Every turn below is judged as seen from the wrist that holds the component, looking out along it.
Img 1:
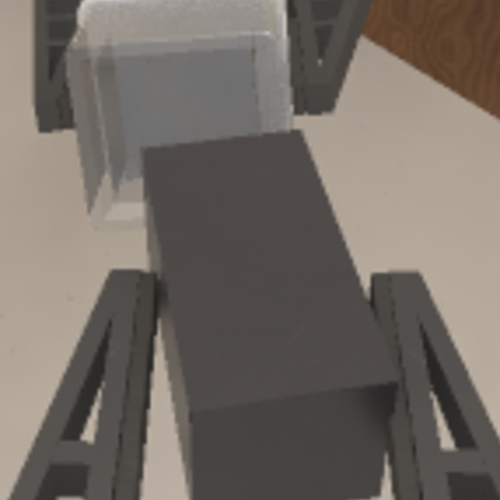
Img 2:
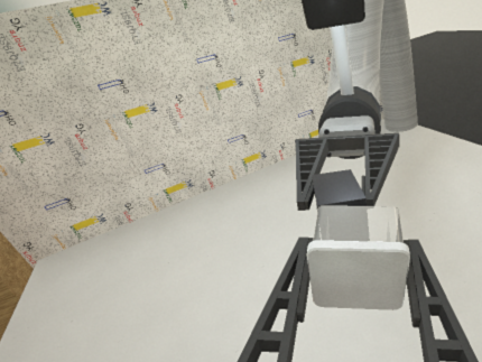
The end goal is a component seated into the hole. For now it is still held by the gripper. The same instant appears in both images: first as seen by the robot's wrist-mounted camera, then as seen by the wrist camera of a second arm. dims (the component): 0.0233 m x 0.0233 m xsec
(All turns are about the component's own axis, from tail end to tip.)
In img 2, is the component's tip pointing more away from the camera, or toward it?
toward

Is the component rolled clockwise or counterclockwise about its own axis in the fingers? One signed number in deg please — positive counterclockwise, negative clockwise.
-2
